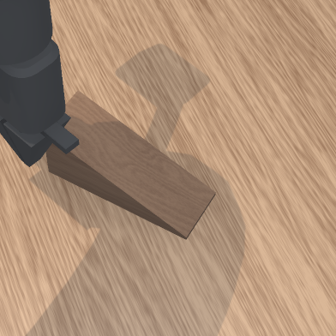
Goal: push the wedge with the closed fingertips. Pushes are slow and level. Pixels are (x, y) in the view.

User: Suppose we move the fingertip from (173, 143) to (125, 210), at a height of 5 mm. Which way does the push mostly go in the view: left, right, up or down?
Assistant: down

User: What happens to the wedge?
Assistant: It slides, and turns clockwise by about 50° (seen from above).
